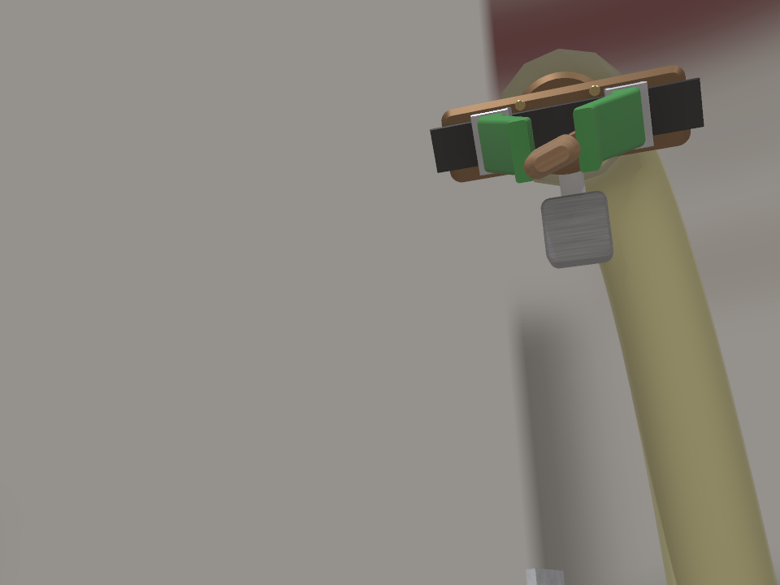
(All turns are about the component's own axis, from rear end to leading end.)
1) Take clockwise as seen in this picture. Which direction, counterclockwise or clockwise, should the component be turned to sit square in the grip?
Clockwise
